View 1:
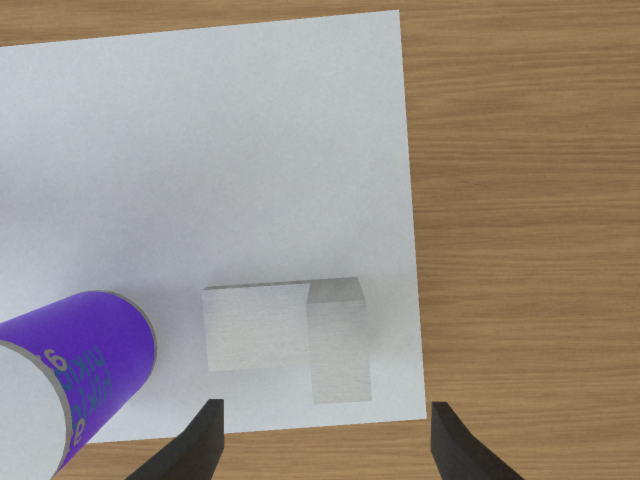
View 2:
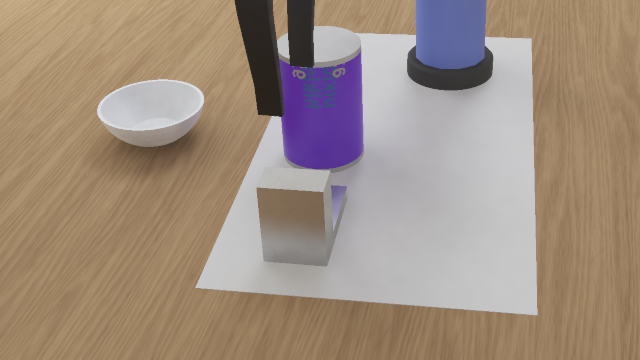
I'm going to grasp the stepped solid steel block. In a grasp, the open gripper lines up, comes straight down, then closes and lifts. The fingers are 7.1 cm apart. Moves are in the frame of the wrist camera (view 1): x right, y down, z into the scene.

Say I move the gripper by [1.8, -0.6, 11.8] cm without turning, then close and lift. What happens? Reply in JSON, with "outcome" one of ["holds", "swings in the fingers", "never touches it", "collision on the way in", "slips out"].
{"outcome": "holds"}

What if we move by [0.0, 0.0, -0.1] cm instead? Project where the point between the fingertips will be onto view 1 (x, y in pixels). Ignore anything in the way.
[327, 426]

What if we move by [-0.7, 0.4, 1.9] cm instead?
[309, 415]

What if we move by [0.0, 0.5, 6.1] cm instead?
[325, 387]
